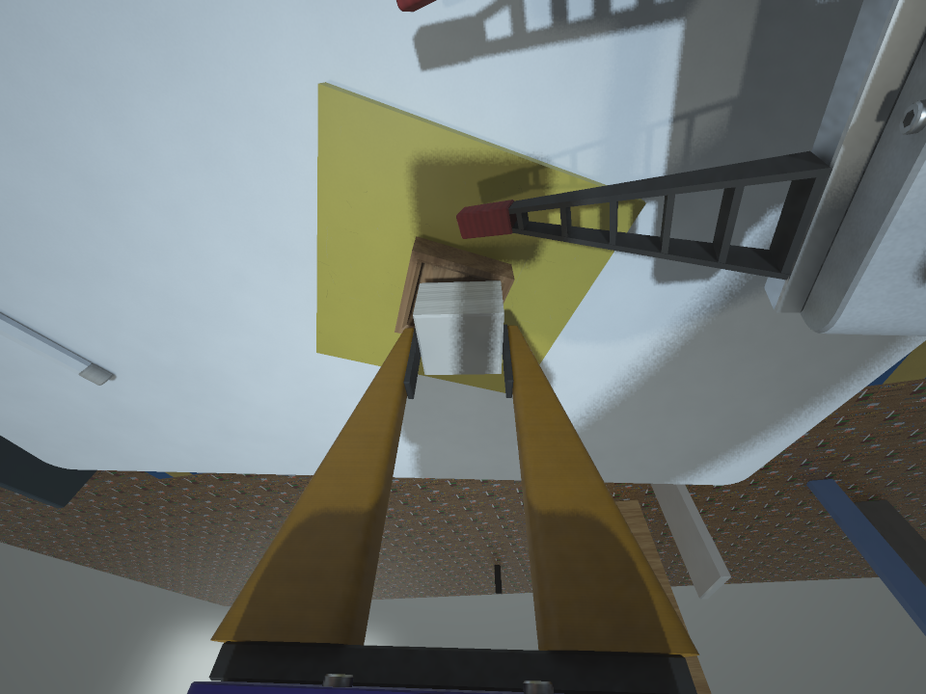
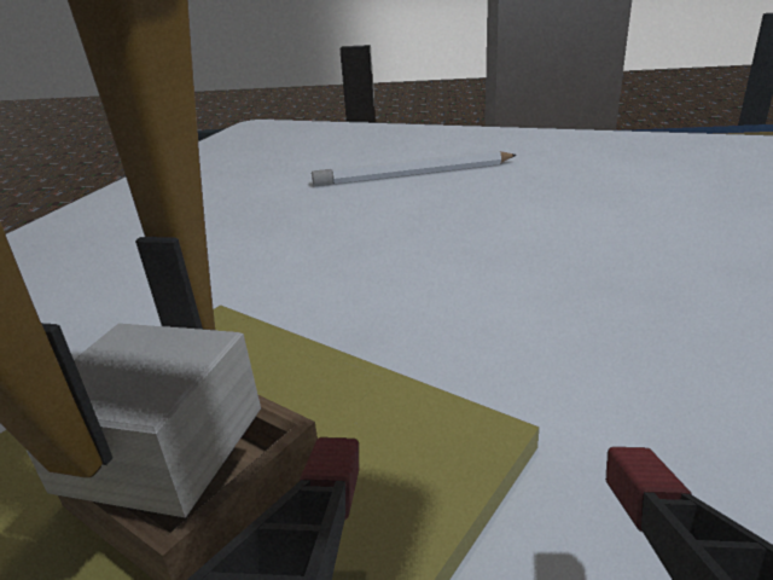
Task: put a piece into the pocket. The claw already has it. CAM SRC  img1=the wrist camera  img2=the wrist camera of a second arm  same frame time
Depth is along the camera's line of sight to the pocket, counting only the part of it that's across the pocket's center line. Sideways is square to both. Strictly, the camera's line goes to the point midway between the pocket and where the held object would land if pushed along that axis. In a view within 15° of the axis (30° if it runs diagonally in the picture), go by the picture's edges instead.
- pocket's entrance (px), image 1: (450, 307)
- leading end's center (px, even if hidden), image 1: (462, 312)
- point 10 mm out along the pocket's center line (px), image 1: (449, 320)
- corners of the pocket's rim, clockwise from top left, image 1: (421, 264), (499, 286), (474, 343), (406, 327)
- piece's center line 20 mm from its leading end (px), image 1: (460, 340)
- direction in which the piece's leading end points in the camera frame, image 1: [0.02, -0.70, 0.72]
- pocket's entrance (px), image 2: (182, 442)
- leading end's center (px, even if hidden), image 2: (162, 450)
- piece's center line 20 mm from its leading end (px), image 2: (139, 384)
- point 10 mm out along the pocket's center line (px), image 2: (173, 412)
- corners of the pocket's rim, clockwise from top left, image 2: (74, 459), (193, 380), (286, 426), (167, 526)
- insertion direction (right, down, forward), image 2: [0.06, 0.87, 0.49]
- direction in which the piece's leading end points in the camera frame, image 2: [0.09, 0.88, 0.47]
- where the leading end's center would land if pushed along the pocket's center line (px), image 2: (164, 457)
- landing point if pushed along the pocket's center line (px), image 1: (462, 309)
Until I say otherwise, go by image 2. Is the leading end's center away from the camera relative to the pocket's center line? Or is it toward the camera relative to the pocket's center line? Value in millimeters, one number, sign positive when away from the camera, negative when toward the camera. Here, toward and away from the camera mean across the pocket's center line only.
-3.1
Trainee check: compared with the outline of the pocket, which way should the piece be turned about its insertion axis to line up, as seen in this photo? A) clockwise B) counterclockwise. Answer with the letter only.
A
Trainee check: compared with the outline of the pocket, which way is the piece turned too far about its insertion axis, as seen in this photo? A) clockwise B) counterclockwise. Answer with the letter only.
B
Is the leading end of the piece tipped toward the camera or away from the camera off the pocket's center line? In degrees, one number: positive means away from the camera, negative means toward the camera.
-2
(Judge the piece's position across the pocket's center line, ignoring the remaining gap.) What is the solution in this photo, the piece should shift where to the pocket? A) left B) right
B
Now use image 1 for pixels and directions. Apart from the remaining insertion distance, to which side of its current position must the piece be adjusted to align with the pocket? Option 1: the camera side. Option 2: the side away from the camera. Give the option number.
1
